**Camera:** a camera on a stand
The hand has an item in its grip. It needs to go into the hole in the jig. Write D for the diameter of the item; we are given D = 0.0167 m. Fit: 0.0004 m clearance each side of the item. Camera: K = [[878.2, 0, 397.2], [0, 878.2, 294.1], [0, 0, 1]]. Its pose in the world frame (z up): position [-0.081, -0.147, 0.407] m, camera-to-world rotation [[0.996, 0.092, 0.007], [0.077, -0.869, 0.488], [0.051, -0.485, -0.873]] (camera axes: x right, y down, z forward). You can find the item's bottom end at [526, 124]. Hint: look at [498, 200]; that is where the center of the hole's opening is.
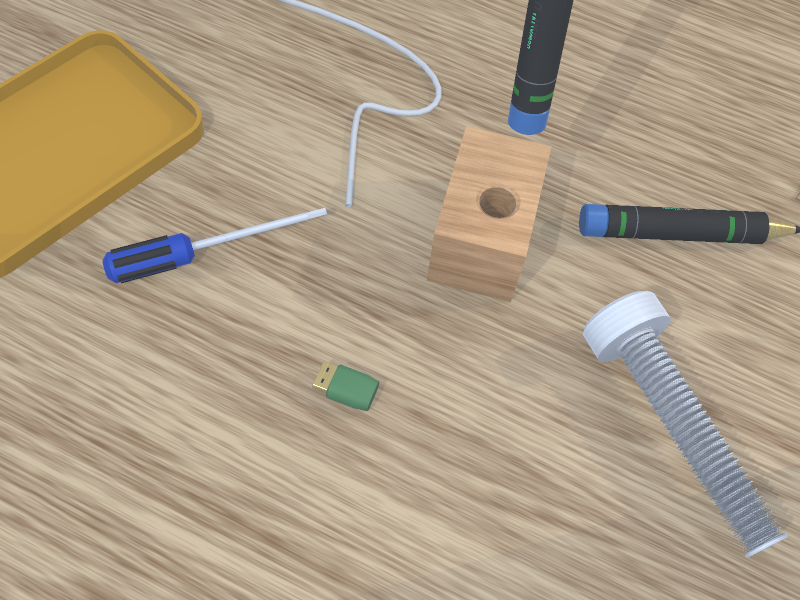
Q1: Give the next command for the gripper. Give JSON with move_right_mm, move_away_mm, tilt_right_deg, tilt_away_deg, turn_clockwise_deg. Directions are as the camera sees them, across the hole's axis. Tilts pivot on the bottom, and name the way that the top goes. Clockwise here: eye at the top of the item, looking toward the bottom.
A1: {"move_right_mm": -3.5, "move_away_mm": -9.9, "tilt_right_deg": 3, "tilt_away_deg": -12, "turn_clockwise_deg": 0}
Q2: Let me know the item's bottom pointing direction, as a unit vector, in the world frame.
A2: [0.02, -0.22, -0.98]
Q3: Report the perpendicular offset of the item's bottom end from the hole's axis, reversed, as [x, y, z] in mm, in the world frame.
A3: [-5.3, -9.1, 0.0]
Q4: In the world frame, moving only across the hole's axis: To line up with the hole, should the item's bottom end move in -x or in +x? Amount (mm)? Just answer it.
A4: -x, 5.3 mm
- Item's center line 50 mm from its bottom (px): [547, 19]
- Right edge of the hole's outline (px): [516, 204]
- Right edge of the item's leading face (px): [543, 127]
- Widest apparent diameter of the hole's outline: 37 px
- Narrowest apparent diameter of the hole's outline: 30 px
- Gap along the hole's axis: 44.5 mm
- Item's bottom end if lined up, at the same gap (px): [514, 139]
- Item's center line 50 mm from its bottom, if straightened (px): [550, 38]
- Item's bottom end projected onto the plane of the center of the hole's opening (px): [509, 185]
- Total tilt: 13 degrees
